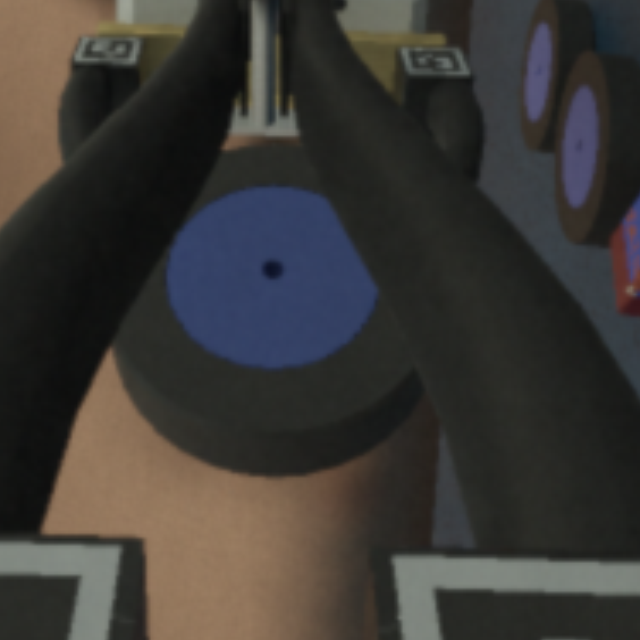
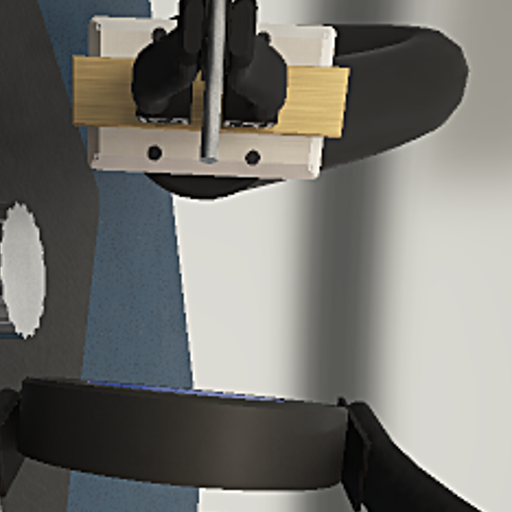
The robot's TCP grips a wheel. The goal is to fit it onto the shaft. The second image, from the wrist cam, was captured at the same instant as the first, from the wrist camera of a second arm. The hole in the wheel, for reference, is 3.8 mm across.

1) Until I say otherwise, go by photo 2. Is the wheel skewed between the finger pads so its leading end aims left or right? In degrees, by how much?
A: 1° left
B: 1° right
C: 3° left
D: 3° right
D

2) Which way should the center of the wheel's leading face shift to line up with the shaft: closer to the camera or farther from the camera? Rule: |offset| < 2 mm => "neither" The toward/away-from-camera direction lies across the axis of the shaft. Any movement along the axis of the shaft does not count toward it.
Farther

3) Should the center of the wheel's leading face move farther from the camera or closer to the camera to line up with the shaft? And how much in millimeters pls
Farther, 4 mm

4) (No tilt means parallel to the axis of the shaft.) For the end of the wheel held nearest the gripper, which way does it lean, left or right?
left

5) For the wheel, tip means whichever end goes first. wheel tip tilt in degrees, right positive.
2

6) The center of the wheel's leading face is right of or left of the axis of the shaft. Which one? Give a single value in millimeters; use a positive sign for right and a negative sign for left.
-2

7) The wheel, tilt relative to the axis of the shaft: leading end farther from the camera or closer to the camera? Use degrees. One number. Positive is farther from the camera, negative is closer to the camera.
-3

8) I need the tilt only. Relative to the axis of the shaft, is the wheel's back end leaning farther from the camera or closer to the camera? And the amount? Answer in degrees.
Farther, 3°

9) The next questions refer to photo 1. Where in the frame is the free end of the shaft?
(264, 118)

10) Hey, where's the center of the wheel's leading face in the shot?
(272, 269)

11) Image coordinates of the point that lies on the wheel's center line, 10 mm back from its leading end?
(273, 303)

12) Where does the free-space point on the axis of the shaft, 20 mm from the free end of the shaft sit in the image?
(262, 204)

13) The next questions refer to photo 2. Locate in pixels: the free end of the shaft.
(208, 160)

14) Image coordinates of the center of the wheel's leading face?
(184, 390)

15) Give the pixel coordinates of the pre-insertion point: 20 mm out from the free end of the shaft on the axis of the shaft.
(202, 267)

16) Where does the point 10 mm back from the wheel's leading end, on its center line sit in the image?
(179, 445)

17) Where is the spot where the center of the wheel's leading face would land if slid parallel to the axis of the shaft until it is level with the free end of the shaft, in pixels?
(199, 151)

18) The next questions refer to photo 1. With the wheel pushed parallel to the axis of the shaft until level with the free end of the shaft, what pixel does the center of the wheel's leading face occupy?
(277, 98)

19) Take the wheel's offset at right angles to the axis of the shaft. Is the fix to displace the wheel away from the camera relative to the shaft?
No

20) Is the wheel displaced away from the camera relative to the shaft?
Yes

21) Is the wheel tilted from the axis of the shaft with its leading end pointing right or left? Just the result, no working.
Left
